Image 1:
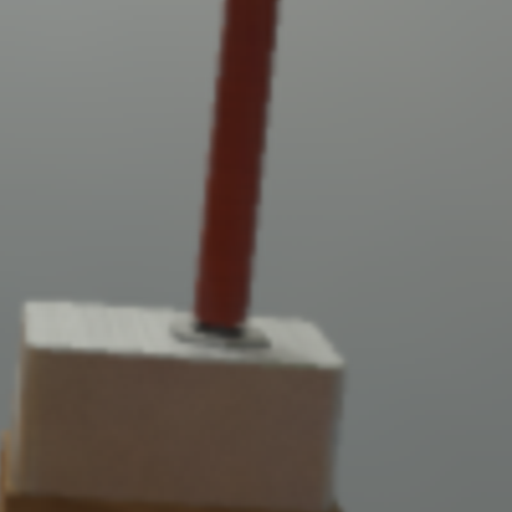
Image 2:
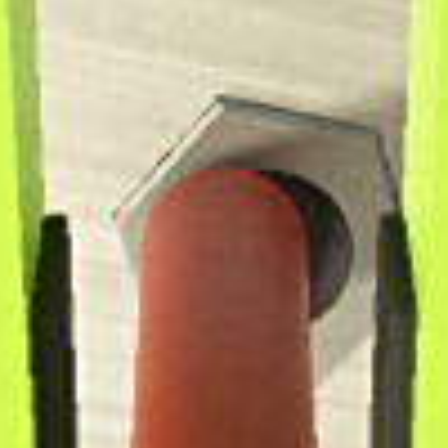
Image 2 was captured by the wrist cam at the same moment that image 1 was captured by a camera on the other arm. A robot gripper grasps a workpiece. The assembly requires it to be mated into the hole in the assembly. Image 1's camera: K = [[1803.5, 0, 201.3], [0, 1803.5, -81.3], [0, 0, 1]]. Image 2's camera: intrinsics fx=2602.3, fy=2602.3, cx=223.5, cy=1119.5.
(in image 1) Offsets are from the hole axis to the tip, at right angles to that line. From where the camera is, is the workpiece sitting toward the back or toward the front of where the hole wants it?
back
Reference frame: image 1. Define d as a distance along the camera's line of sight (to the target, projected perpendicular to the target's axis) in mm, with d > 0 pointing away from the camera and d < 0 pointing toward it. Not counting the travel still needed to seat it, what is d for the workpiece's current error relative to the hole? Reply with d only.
3.1
